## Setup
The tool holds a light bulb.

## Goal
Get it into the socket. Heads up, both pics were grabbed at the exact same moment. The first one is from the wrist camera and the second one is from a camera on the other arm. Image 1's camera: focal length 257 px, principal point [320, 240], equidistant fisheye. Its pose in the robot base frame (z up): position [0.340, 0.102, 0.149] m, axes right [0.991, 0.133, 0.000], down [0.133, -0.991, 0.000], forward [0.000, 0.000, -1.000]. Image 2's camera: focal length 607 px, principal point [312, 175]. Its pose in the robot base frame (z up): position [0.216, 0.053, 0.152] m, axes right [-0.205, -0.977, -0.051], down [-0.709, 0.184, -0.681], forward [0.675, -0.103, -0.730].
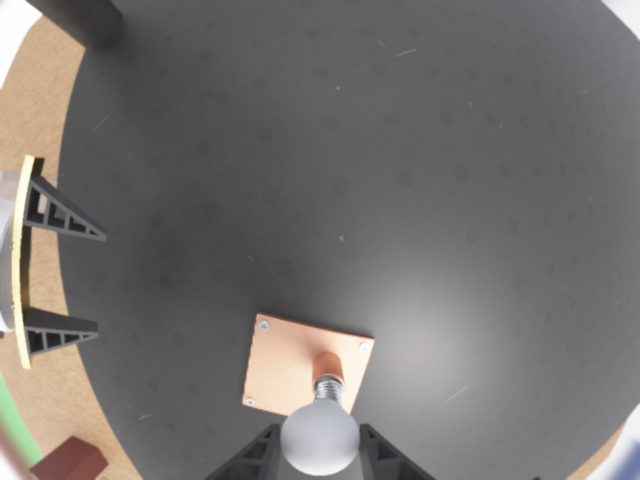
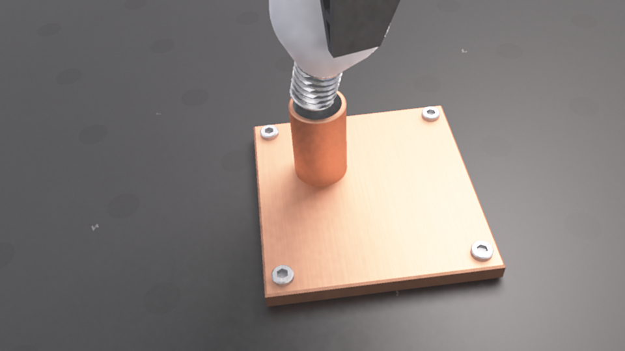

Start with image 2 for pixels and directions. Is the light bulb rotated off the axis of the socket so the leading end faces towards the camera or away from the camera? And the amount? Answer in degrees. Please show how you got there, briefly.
If it were straight, the light bulb would be seen about 51° from end-on
It's seen about 45° from end-on
Its back end leans 51 - 45 = 6° towards the camera, so its leading end points away from the camera
=> away, 6°

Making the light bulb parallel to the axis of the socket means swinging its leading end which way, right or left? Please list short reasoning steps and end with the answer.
Leading end at [312, 95]
20 mm back along its center line: [323, 43]
If it were straight, that would be at [308, 38]
The difference has a component of 14.2 px right
At about 3.69 px/mm, that's 14.2 / 3.69 = 3.8 mm
Its back end leans asin(3.8 / 20) = 11° that way, so its leading end points left
=> right

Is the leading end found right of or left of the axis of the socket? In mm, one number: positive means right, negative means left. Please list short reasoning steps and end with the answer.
Leading end at [312, 95], socket at [317, 103]
Gap along the axis ≈ 2.8 mm
Pushed straight in, it lands at [313, 102]
Its miss has a component of 4.2 px left
Scale that way ≈ 3.34 px/mm
Offset = 4.2 / 3.34 = 1.3 mm
=> -1.3

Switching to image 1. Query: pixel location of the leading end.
[330, 389]

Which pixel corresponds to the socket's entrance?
[328, 388]

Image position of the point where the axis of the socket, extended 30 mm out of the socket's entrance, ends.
[330, 425]

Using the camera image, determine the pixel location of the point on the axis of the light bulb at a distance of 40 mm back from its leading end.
[316, 453]

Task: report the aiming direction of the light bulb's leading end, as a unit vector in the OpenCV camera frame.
[0.16, -0.15, 0.98]

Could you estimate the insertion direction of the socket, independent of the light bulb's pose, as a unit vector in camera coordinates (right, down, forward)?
[0.00, 0.00, 1.00]

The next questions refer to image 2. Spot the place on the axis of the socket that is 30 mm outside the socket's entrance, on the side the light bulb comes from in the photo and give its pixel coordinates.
[312, 15]

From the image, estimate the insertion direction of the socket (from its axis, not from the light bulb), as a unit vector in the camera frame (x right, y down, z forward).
[0.05, 0.68, 0.73]

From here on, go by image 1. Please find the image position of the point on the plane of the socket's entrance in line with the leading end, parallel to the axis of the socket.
[330, 386]

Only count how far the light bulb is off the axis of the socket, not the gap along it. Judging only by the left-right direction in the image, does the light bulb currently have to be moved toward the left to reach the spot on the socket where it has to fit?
Yes
